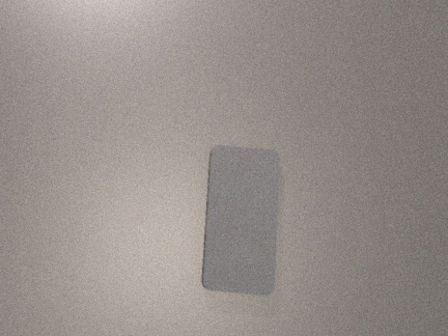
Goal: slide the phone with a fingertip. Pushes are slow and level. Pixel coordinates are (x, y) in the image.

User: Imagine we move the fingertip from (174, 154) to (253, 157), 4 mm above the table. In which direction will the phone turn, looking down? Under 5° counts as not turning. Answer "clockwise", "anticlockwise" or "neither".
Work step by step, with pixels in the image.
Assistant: In the image, it goes mostly right.
The center of mass is at (241, 219).
The push's line passes above the center of mass.
Pushing right, above the center of mass, turns it clockwise.
Answer: clockwise
